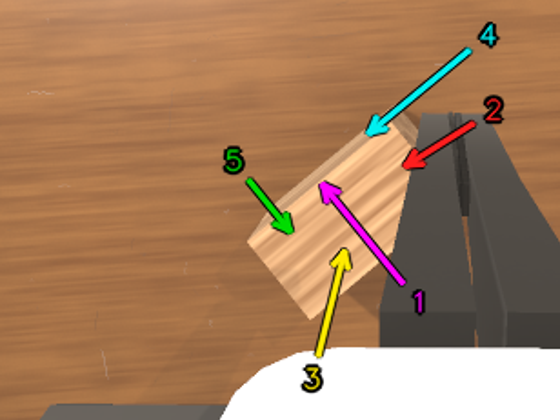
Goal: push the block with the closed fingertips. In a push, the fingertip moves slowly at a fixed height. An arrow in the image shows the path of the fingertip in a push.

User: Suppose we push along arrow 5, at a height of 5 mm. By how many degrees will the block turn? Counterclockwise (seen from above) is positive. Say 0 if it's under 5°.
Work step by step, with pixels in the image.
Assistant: The push goes from [249, 180] to [289, 230].
In the image, it goes mostly down.
The center of mass is at [356, 203]. Projected to the push's height, it's at [359, 192].
The push's line passes left of the center of mass.
Pushing down, left of the center of mass, turns it counterclockwise.
Answer: 29
